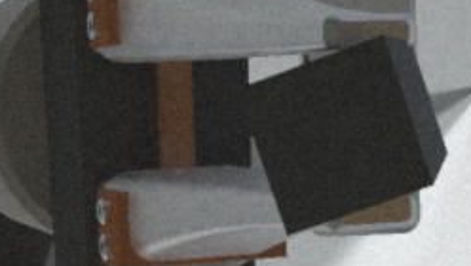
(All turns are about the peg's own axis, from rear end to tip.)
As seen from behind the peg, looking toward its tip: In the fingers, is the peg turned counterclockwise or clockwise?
clockwise
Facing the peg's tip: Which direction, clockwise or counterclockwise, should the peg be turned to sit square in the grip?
clockwise
